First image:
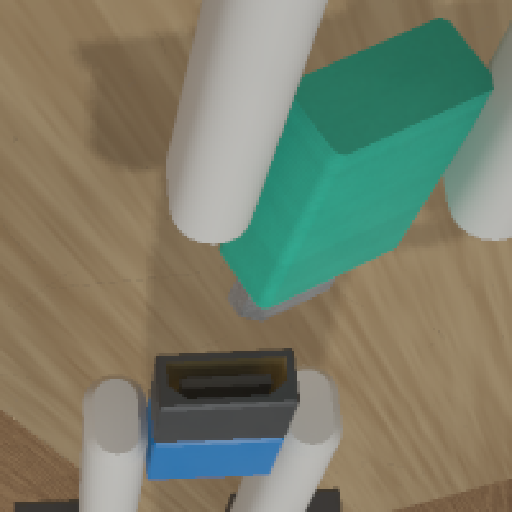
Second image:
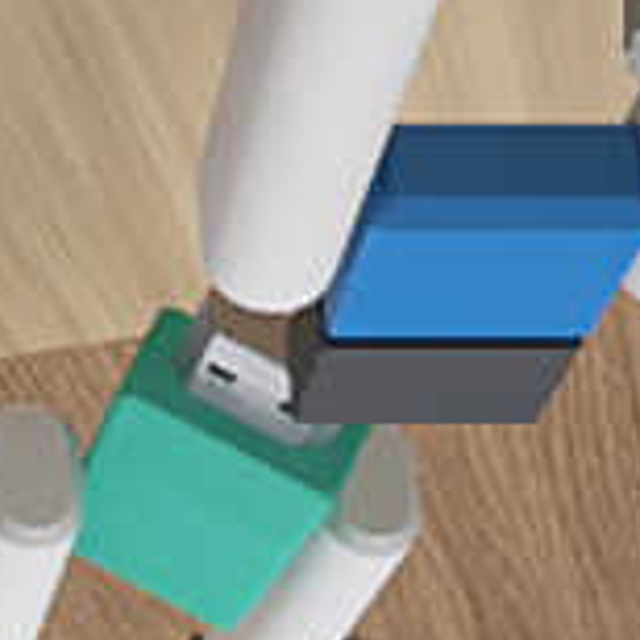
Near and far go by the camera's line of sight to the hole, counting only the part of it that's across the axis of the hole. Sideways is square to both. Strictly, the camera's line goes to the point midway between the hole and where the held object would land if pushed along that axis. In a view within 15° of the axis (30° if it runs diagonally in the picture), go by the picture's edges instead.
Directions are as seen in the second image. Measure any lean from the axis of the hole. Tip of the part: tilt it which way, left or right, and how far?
7° to the left

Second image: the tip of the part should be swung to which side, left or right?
left

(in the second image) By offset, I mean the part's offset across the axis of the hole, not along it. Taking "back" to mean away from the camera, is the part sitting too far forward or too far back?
too far back

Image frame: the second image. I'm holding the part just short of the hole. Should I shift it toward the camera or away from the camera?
I should shift it toward the camera.

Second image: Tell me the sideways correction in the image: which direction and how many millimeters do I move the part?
Right, 9.2 mm

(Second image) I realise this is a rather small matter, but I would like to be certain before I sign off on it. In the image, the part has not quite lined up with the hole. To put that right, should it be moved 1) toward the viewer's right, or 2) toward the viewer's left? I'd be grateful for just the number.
1
